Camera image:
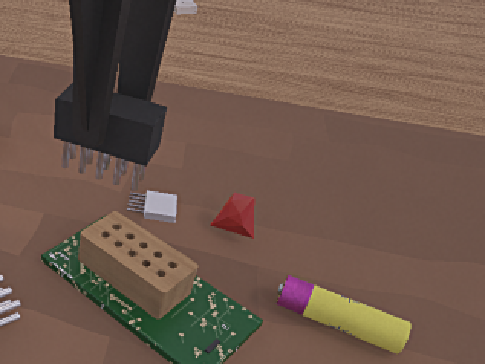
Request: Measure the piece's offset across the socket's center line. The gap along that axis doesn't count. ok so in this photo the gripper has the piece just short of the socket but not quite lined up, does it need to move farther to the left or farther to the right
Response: farther to the right

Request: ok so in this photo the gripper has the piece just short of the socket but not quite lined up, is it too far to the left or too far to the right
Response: too far to the left

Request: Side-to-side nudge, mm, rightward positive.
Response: 20.5 mm

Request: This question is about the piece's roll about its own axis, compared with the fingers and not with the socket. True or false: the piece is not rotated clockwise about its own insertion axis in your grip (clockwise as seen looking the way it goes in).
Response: True

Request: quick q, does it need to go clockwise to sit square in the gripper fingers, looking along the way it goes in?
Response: yes

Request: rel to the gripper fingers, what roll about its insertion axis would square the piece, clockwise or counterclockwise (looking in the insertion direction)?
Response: clockwise

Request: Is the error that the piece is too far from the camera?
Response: Yes

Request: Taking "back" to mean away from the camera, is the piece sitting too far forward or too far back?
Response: too far back

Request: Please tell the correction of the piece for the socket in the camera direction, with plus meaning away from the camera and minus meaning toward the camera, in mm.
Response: -11.7 mm

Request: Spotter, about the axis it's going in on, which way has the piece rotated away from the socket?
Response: Counterclockwise

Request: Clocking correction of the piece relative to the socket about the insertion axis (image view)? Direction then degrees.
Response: CW 20 deg
